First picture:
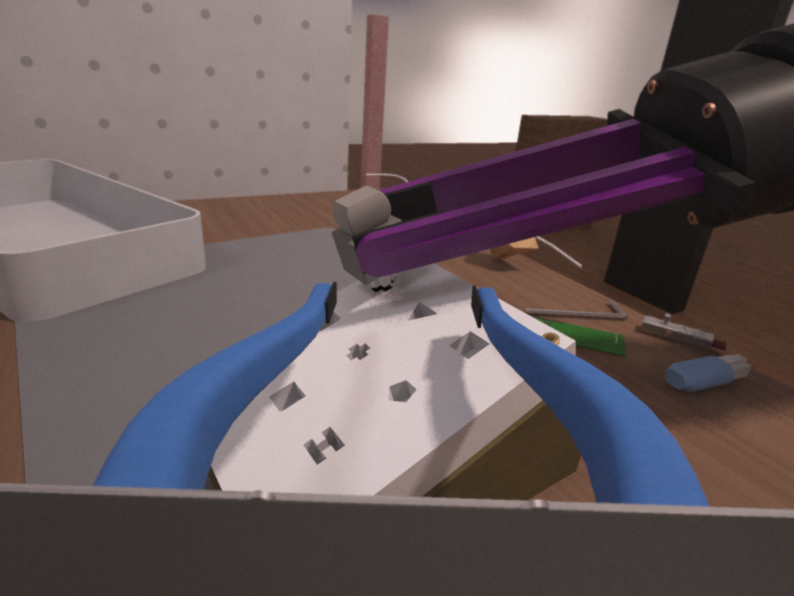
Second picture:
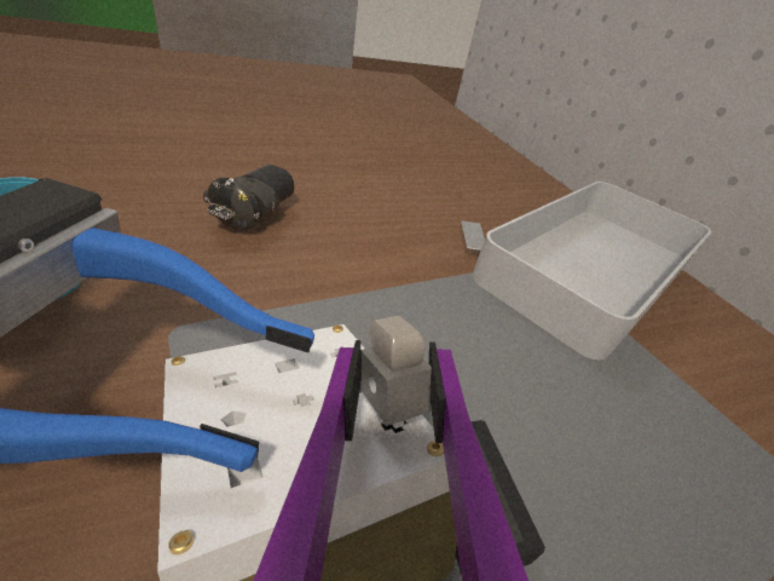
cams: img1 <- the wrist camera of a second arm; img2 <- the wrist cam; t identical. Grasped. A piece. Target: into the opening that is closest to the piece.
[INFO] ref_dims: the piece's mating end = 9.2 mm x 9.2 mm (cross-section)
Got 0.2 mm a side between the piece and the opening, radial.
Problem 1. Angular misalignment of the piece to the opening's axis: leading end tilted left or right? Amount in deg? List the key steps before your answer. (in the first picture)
Leading end at (382, 281)
30 mm back along its center line: (363, 217)
If it were straight, that would be at (363, 217)
The difference has a component of 0.4 px left
At about 2.63 px/mm, that's 0.4 / 2.63 = 0.2 mm
Its rear end leans asin(0.2 / 30) = 0° that way
So: 0°
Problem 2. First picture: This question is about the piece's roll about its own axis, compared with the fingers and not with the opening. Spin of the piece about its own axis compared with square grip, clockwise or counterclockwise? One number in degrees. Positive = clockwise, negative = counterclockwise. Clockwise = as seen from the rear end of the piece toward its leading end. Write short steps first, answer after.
Across its leading end, its midline runs from (373, 286) to (390, 276)
Square in the fingers, that would run from (371, 284) to (392, 278)
So it's rolled about 28° counterclockwise
So: -28
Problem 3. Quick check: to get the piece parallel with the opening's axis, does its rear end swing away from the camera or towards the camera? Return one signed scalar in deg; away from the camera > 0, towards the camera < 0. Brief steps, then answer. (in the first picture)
If it were straight, the piece would be seen about 57° from end-on
It's seen about 57° from end-on
Its rear end leans 57 - 57 = 0°
So: 0
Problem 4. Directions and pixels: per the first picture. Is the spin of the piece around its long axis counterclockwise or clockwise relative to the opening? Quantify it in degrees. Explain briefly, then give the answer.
Across its leading end, its midline runs from (373, 286) to (390, 276)
Matched to the opening, that would run from (373, 286) to (390, 276)
So it's rolled about 0°
So: 0°
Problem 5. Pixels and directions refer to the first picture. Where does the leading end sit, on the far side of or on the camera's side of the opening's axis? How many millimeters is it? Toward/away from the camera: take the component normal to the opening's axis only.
0.1 mm to the camera's side
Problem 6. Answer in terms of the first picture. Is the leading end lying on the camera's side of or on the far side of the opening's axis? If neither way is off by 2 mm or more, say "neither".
neither
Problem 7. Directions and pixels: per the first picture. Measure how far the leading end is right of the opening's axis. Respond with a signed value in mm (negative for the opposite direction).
+0.2
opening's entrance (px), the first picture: (382, 285)
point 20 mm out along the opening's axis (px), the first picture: (371, 244)
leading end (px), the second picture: (393, 419)
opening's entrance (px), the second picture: (394, 423)
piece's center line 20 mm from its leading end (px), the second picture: (395, 374)
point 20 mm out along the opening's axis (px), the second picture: (395, 379)
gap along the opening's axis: 2.1 mm
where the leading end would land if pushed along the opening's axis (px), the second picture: (393, 424)
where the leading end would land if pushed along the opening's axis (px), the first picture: (383, 285)
